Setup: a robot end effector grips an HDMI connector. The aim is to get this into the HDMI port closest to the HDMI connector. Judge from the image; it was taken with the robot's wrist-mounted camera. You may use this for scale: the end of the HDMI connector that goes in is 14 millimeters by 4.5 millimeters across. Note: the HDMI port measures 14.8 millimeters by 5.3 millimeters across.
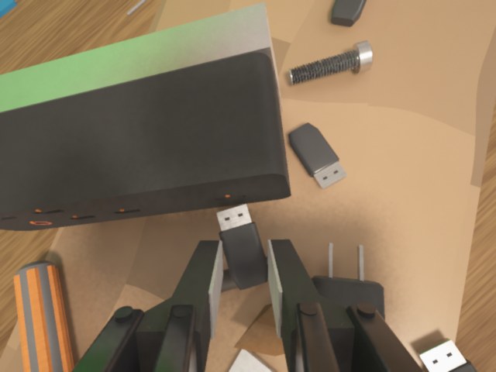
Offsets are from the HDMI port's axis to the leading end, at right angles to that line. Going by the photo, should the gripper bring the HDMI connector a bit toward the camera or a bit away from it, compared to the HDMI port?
A bit away from the camera, 3.6 mm.
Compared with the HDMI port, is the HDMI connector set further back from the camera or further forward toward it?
Further forward
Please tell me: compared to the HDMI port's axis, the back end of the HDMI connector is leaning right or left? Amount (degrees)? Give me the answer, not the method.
13 degrees right
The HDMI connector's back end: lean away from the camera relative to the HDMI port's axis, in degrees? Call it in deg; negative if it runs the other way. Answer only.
11
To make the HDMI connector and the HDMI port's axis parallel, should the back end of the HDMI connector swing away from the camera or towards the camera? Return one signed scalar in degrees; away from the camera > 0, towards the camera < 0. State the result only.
-11
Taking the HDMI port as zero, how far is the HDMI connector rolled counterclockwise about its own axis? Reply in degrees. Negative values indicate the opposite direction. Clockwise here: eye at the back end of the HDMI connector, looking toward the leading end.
-14
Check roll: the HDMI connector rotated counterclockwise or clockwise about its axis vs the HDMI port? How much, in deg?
14 degrees clockwise
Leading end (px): (231, 207)
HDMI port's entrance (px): (231, 198)
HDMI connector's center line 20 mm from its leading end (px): (243, 250)
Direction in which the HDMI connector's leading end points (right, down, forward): [-0.28, -0.96, 0.07]
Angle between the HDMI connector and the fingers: 74 degrees
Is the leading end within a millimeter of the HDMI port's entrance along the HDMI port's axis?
No
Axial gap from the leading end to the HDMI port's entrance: 5.5 mm
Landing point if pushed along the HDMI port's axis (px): (230, 196)
